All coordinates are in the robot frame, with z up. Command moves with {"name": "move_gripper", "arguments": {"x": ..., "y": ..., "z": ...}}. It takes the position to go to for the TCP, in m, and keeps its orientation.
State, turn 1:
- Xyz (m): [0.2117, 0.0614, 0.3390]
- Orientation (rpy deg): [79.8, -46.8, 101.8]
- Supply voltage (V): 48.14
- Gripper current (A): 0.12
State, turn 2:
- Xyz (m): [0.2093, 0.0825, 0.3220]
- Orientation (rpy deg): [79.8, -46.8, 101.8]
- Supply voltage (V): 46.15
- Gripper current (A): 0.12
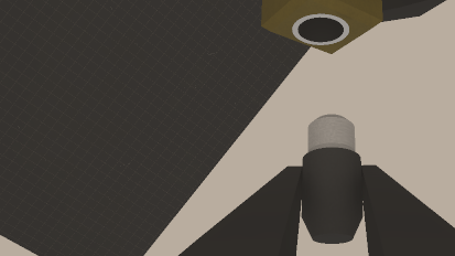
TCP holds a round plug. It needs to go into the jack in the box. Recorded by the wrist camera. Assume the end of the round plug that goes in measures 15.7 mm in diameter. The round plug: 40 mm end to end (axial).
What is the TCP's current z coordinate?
0.3220
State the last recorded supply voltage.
46.15 V
